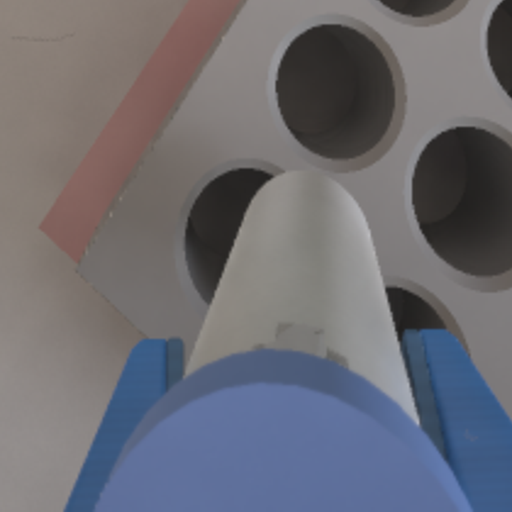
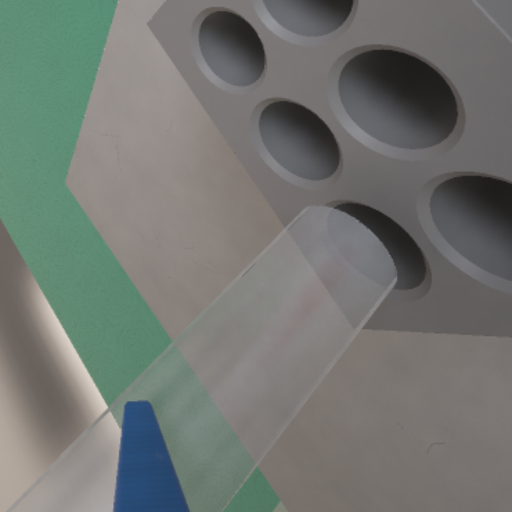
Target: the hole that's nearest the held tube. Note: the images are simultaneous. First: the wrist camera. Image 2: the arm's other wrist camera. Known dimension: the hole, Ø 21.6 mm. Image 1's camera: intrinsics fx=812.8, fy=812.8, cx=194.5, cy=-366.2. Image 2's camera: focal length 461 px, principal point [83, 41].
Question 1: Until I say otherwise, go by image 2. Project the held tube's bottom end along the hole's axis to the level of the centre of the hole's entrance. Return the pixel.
[370, 219]
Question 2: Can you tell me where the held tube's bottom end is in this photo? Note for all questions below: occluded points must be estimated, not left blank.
[347, 243]
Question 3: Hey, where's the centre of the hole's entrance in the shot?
[368, 249]
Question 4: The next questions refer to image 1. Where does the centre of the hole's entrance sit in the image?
[248, 245]
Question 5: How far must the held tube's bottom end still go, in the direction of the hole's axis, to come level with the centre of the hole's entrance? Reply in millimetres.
10 mm
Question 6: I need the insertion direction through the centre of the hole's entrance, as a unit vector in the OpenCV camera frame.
[0.00, 0.44, 0.90]
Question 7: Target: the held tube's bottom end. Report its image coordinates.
[306, 246]
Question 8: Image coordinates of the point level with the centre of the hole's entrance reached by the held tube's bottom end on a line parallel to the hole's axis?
[299, 232]
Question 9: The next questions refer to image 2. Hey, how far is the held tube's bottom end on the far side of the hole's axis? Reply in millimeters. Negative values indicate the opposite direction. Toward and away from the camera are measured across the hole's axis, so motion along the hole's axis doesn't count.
-8
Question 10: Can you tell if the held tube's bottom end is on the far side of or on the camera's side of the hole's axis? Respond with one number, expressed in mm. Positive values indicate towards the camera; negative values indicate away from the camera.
8
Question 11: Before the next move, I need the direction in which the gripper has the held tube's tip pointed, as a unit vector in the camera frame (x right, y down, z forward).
[0.79, -0.45, 0.42]
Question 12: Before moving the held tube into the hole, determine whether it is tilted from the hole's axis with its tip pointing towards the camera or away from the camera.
Towards
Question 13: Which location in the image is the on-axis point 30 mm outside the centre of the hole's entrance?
[293, 332]
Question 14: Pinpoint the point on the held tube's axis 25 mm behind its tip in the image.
[276, 325]
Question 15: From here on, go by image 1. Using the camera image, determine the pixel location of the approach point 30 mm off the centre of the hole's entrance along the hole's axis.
[260, 299]
